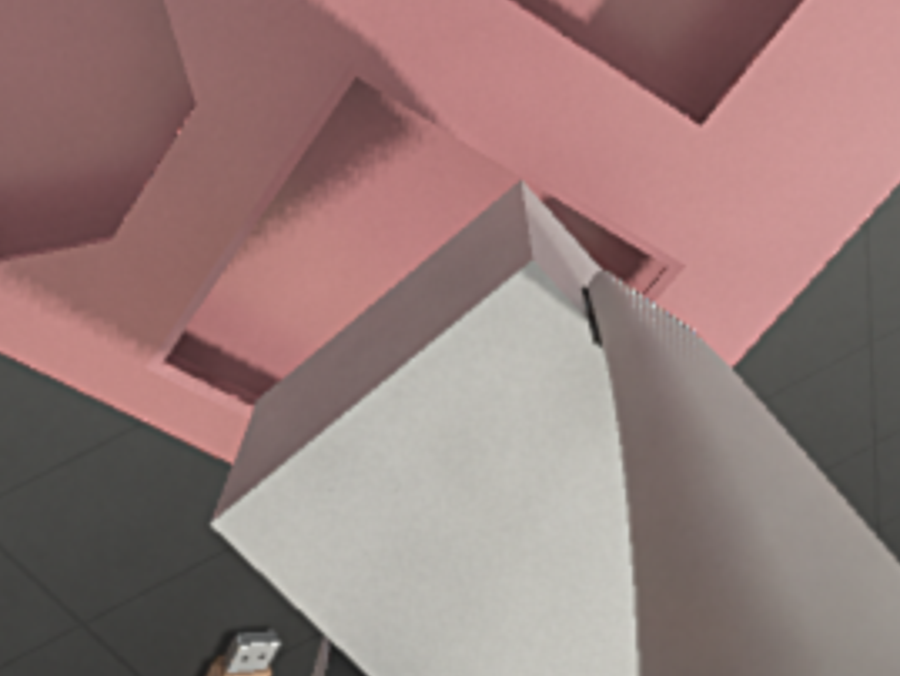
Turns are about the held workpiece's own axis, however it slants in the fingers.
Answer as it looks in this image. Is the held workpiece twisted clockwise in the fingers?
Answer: Yes

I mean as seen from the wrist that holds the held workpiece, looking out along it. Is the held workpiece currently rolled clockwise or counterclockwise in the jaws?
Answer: Clockwise
